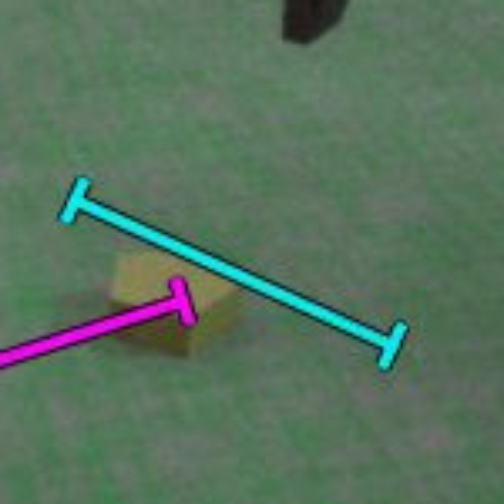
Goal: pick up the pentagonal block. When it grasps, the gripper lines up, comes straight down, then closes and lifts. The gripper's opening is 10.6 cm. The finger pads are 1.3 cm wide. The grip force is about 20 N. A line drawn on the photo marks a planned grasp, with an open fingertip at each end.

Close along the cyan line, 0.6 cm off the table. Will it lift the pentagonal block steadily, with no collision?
No.
